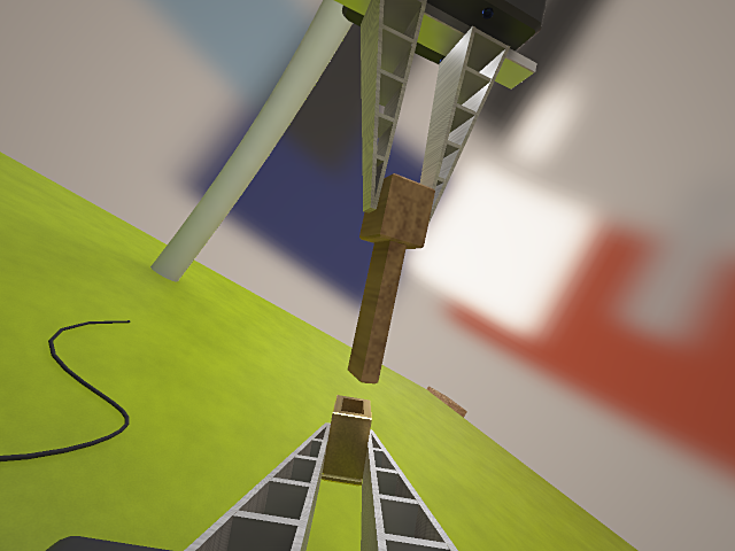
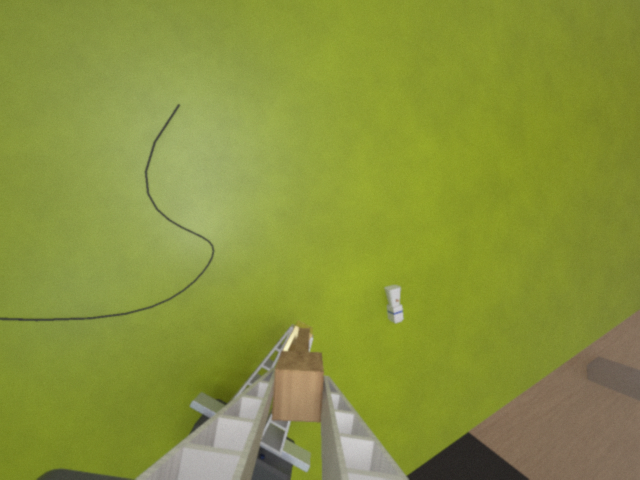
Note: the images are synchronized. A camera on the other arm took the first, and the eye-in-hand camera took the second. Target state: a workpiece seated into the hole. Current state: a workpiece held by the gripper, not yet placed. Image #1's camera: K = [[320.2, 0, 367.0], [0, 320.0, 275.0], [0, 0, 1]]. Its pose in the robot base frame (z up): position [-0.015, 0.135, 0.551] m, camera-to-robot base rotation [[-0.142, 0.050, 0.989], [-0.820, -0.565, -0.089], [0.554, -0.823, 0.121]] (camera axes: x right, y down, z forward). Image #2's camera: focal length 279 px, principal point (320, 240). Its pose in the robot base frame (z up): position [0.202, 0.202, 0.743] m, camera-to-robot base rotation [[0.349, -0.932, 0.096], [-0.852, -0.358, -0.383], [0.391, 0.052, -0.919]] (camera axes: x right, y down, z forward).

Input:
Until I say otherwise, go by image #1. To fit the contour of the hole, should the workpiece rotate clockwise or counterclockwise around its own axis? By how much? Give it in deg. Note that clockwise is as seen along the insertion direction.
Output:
24 degrees clockwise
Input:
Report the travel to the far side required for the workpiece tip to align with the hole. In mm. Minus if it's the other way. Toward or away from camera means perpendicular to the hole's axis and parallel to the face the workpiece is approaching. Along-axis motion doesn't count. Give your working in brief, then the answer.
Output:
Image #1: tip at (361, 377), hole at (353, 405)
Image #2: tip at (303, 338), hole at (297, 343)
Let g be the gap along the axis, d the offset away from image #1's camera, and s the offset to the right in image #1
s ≈ 2.0 mm
In image #1 it looks 13.1 mm out along the axis: 0.95 g + 0.31 d = 13.1
In image #2 it looks -5.2 mm out along the axis: 0.26 g - 0.94 d + 0.21 s = -5.2
Solving: g = 10.9 mm, d = 9.0 mm
Answer: -9.0
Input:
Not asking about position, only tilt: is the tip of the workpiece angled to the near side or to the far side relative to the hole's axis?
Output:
far side
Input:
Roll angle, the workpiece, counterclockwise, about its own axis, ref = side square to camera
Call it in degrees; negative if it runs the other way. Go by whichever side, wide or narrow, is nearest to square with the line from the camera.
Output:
+27
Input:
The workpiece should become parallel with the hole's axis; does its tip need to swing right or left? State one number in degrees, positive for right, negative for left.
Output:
+3
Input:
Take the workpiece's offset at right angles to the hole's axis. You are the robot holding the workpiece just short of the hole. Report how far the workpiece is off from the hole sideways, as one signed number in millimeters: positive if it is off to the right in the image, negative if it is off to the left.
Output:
+2.0 mm
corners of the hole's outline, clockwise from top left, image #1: (343, 397), (363, 401), (363, 414), (341, 410)
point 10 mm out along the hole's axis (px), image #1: (356, 383)
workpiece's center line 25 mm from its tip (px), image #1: (372, 327)
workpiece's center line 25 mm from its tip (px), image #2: (302, 347)
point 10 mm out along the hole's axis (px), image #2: (296, 346)
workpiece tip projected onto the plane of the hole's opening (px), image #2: (304, 335)
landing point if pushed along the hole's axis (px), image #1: (358, 400)
